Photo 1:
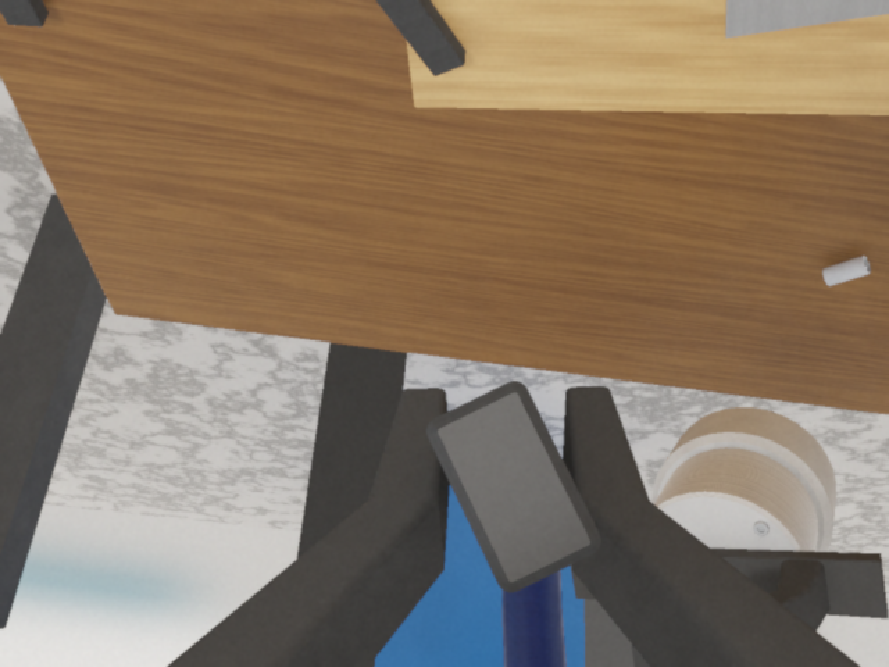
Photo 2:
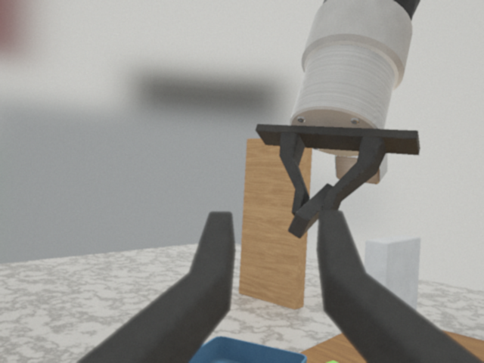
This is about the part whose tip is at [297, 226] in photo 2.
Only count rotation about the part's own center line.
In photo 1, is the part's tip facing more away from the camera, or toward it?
away
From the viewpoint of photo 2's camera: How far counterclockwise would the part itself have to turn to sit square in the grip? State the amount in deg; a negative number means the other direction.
25
